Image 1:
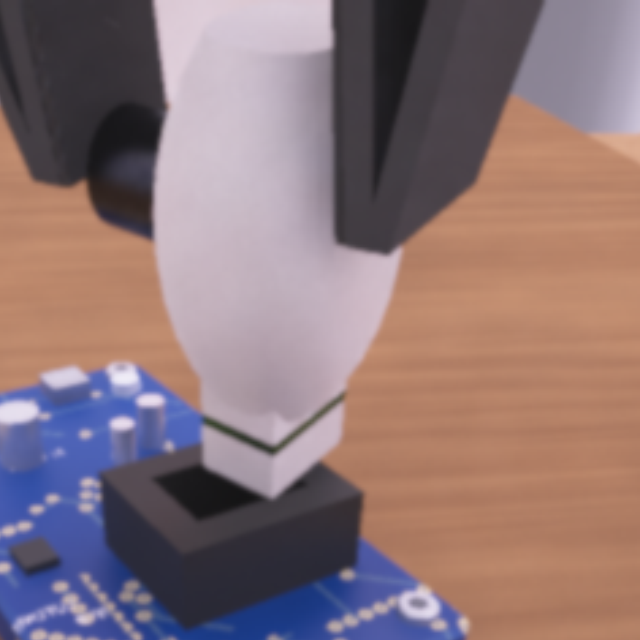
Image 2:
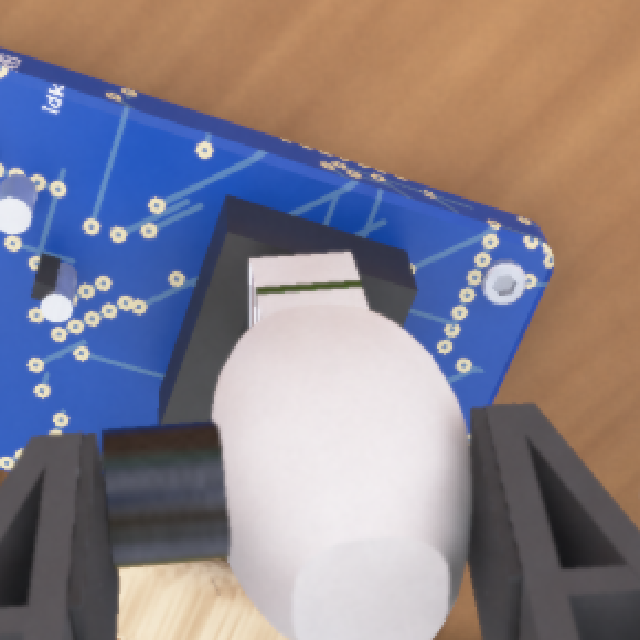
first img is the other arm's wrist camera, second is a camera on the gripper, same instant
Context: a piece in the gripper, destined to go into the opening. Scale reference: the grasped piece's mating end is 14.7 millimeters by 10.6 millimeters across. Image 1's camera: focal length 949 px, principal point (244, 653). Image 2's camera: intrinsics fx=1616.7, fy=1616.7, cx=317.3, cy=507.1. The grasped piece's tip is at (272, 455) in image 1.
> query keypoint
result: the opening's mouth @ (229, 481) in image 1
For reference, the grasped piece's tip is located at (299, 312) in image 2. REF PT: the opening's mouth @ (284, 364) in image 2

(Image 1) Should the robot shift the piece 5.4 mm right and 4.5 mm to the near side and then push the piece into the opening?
No. That move goes the wrong way. Swing the piece's tail end 8° to the far side, pivoting on its leading end. Turn it 20° clockwise, as seen from its tail end. Shift the piece 5.4 mm left and 4.5 mm to the near side. Then guide it straight in.
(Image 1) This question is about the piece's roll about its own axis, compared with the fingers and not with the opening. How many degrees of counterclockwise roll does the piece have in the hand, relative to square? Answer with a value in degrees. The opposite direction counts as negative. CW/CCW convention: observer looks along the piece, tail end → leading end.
-3
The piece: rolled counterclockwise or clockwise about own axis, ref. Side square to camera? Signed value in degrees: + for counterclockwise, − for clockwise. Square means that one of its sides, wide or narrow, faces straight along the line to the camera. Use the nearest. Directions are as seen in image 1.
-35
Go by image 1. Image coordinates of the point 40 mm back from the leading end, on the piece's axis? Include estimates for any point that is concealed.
(283, 109)
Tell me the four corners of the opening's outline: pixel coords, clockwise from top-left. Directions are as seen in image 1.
(150, 478), (257, 446), (309, 485), (198, 521)
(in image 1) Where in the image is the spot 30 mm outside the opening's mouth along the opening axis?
(229, 225)
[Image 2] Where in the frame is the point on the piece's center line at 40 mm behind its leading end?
(358, 550)
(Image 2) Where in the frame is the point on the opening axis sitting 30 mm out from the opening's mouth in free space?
(298, 508)
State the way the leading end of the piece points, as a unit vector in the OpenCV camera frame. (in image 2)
[-0.14, -0.62, 0.78]
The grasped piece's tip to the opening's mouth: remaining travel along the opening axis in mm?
1.3 mm
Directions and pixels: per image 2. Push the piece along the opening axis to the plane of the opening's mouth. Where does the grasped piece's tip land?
(299, 307)
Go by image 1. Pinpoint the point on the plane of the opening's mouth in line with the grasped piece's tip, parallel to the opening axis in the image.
(272, 464)
